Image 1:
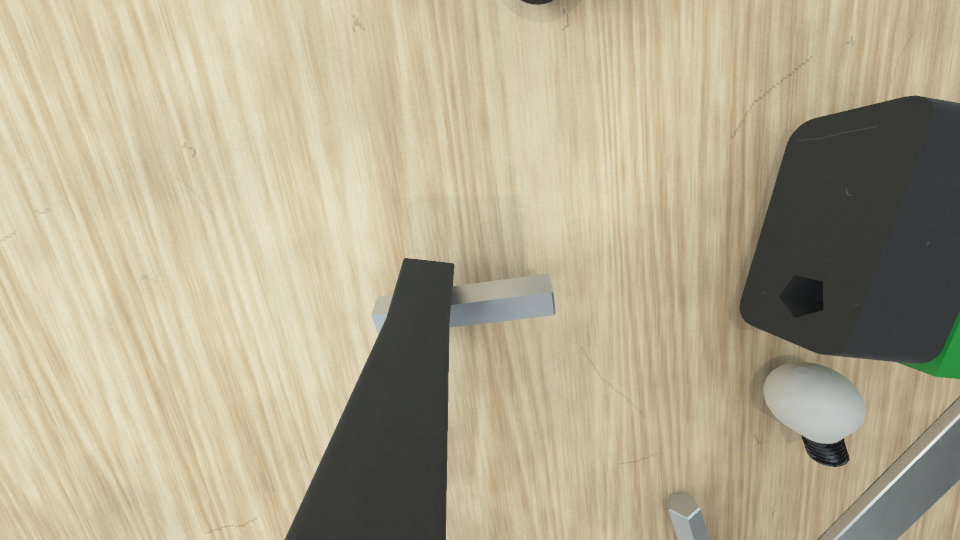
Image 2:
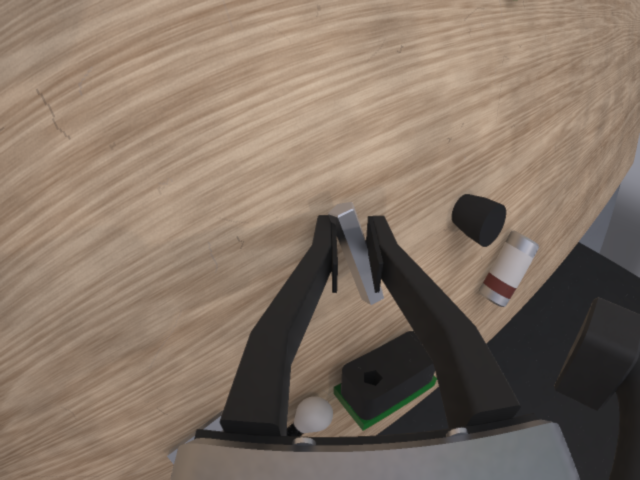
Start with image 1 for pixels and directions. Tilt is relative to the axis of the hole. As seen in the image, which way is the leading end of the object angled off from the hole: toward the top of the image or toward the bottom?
top
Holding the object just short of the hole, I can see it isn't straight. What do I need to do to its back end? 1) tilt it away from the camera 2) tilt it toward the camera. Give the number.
2
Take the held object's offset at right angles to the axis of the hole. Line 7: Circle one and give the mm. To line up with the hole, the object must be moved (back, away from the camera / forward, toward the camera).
Forward, toward the camera, 0.9 mm
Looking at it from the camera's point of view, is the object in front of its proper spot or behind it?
behind
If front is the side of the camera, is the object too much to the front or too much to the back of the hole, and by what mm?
Too much to the back, 0.9 mm.
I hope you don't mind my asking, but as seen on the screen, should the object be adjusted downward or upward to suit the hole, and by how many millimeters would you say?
Upward, 7.9 mm
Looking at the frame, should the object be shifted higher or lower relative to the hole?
Higher
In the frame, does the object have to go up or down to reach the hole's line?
It has to go up in the frame.
